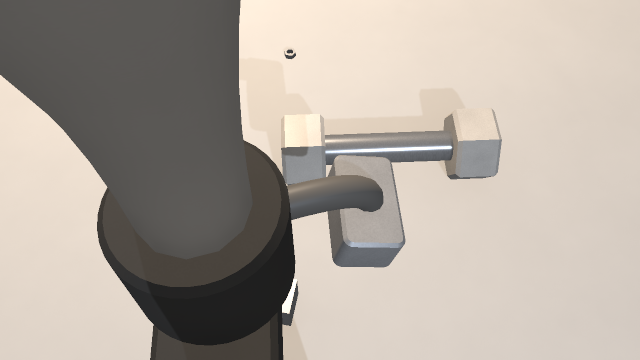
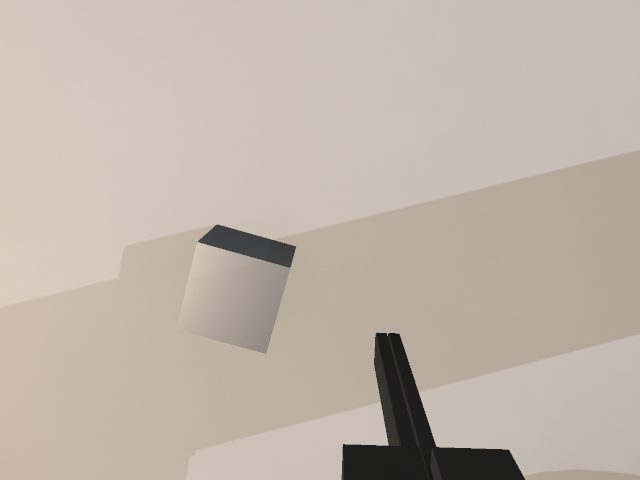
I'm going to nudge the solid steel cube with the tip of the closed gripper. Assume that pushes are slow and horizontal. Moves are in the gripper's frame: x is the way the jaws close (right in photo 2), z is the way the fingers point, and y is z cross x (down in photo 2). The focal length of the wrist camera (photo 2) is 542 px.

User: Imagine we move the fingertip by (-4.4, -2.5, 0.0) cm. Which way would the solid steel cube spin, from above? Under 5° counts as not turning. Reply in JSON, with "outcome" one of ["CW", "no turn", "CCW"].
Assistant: {"outcome": "CCW"}
